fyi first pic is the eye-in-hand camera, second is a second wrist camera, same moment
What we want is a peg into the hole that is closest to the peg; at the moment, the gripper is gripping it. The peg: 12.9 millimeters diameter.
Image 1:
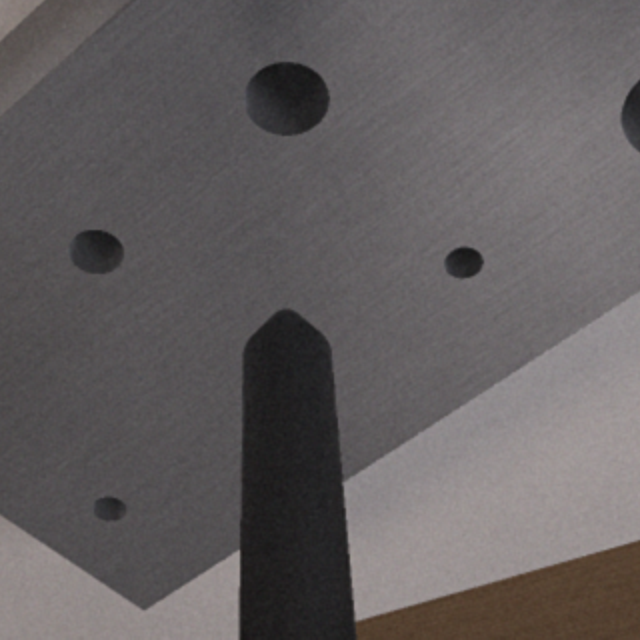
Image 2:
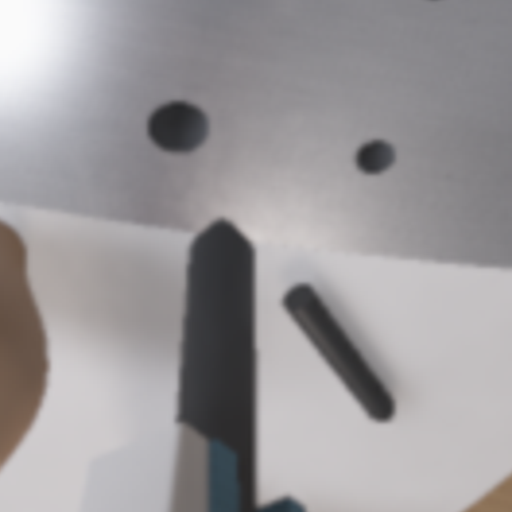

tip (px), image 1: (286, 321)
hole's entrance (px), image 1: (286, 99)
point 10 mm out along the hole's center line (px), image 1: (286, 129)
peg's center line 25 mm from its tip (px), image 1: (290, 446)
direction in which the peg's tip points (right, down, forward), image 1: [-0.02, -0.43, 0.90]
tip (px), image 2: (222, 227)
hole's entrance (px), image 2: (178, 127)
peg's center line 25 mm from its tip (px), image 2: (219, 317)
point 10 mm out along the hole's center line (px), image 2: (177, 151)
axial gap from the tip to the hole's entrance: 46.0 mm
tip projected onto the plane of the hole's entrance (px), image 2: (216, 104)
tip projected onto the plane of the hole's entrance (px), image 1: (286, 152)

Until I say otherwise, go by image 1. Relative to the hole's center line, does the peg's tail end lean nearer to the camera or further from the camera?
nearer

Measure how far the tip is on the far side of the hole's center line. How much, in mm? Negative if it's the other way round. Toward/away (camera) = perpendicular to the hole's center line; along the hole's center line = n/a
11.5

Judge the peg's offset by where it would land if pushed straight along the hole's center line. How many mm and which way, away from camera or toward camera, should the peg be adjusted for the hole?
11.5 mm toward the camera.

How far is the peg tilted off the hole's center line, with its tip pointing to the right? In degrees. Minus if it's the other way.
-1

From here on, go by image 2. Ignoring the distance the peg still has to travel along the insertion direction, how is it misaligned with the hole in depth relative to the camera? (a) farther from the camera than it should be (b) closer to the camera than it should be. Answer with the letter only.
b

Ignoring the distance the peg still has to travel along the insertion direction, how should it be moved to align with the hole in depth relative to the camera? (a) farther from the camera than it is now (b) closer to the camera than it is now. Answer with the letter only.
a

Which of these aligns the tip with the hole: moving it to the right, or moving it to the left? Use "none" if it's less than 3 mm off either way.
left
